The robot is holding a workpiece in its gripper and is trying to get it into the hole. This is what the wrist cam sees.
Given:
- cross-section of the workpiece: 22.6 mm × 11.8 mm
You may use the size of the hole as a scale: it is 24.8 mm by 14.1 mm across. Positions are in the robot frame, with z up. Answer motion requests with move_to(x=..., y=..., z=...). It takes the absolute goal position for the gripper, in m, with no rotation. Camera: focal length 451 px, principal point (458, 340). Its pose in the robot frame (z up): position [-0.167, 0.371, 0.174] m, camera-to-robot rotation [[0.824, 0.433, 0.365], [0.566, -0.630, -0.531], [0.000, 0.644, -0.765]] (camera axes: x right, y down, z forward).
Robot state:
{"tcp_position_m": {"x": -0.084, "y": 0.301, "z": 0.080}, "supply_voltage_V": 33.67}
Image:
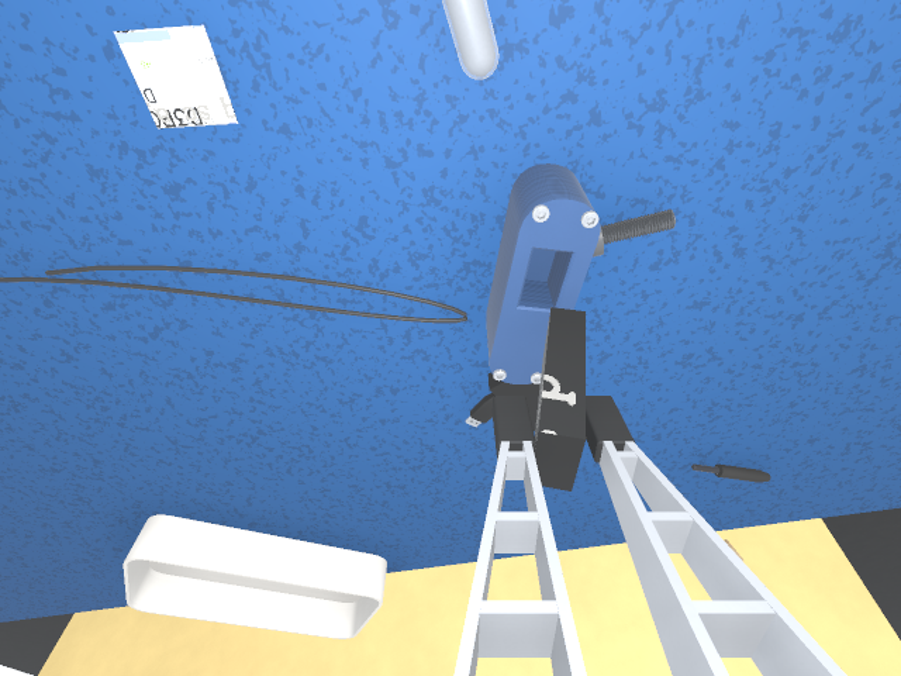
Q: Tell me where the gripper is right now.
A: {"x": -0.084, "y": 0.301, "z": 0.080}
